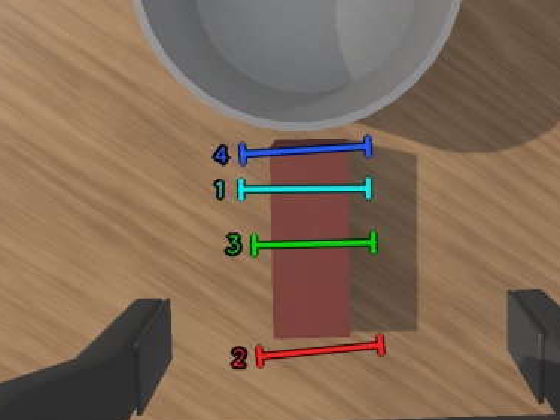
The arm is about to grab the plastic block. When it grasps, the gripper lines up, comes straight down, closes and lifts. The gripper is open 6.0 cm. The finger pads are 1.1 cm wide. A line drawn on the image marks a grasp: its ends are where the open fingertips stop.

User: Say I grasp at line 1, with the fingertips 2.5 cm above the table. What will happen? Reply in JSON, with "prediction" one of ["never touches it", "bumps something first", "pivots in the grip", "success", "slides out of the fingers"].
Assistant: {"prediction": "success"}
